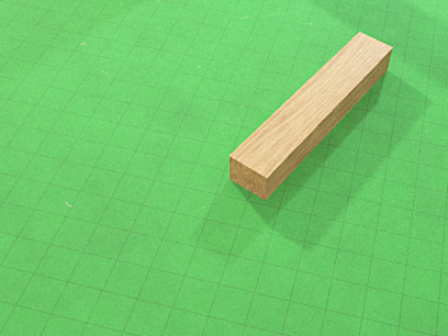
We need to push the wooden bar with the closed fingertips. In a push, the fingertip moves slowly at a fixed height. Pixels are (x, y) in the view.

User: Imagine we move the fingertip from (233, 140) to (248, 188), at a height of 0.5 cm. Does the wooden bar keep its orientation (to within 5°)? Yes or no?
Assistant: No
